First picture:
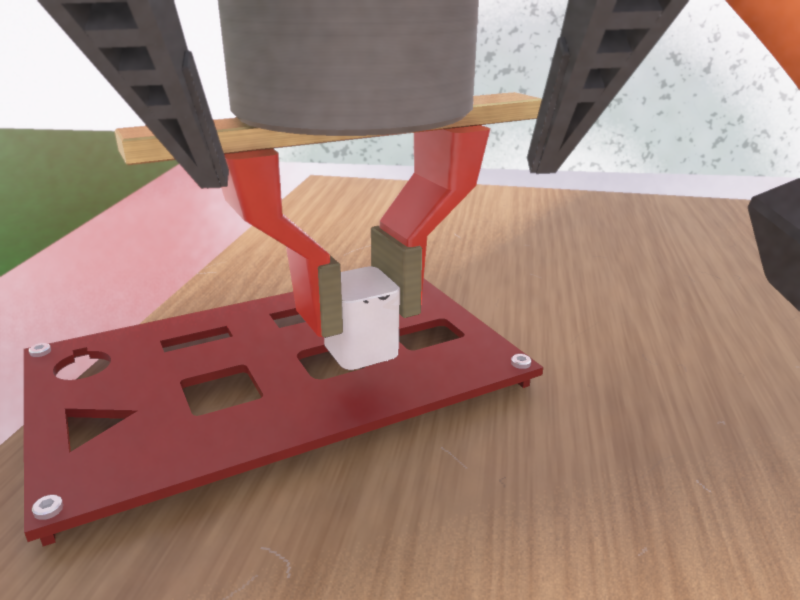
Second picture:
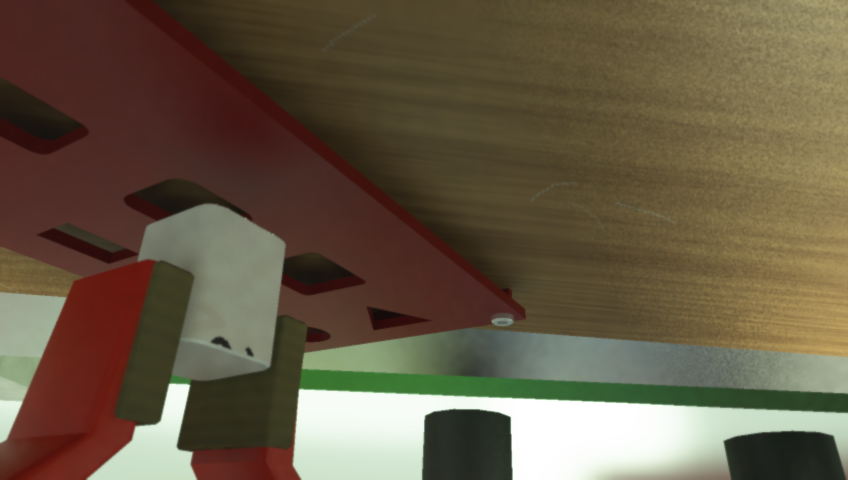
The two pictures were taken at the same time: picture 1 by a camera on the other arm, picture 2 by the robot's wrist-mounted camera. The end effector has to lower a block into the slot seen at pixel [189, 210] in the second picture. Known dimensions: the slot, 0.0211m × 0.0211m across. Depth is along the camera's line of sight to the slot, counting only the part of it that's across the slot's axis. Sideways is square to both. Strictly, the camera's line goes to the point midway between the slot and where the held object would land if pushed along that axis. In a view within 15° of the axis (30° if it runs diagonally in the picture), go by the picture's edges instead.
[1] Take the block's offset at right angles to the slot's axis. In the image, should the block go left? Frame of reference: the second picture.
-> Yes

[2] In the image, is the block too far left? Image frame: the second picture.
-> No

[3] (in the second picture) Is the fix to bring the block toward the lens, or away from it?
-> Away from the lens, 15.8 mm.

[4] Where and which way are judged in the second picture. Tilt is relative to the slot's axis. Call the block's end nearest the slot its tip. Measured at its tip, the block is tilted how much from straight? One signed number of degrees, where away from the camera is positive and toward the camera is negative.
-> +1.6°

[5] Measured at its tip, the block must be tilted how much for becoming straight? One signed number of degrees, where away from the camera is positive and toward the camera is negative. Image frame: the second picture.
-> -1.6°

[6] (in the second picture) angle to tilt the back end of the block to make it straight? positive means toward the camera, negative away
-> -1.6°
